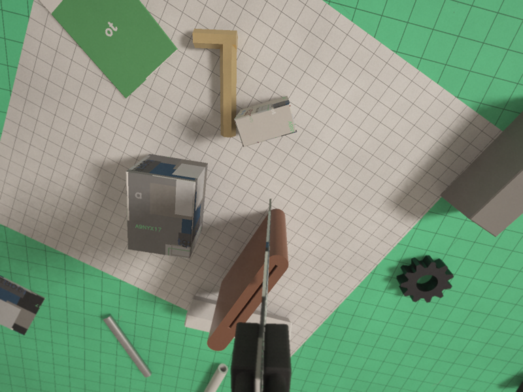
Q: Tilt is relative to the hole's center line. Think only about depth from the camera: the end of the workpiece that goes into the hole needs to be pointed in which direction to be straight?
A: Away from the camera

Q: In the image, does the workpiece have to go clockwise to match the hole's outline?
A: Yes.

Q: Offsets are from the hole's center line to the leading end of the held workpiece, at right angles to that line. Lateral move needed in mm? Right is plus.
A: -7 mm

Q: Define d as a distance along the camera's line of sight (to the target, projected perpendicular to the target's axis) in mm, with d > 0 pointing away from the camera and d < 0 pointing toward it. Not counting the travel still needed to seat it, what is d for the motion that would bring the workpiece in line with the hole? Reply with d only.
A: 40

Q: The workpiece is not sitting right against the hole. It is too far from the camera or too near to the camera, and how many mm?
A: Too near to the camera, by 40 mm.

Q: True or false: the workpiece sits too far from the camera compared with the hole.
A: False
